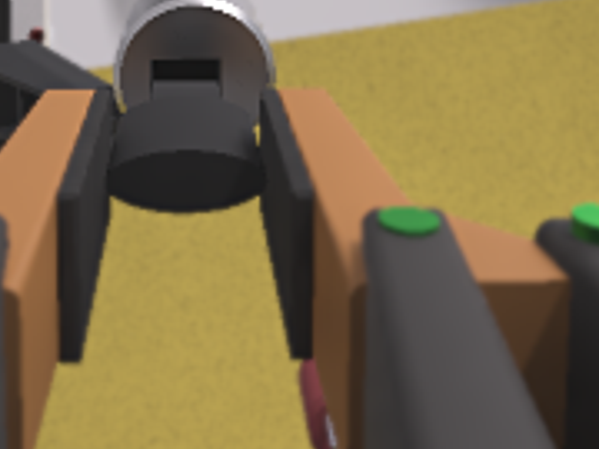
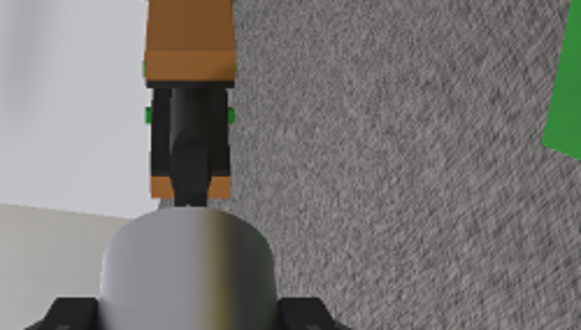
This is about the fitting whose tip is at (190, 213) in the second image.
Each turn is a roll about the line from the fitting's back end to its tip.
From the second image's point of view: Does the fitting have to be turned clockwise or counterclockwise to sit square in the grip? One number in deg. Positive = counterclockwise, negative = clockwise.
0.0
